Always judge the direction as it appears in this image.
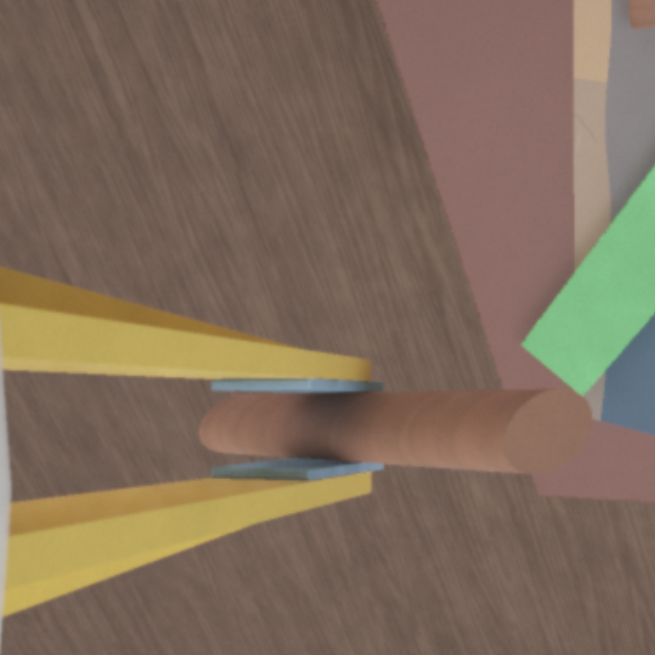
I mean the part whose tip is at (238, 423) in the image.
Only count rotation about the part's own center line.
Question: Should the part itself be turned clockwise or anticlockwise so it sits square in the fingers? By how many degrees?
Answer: Clockwise, 17°
